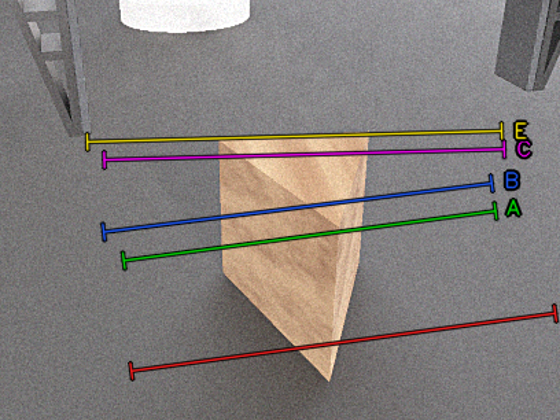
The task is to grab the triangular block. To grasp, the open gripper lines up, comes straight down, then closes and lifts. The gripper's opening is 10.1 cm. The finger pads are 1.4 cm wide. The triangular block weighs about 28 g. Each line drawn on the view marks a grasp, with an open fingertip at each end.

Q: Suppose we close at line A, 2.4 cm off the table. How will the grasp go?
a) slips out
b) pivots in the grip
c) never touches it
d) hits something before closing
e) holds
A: e
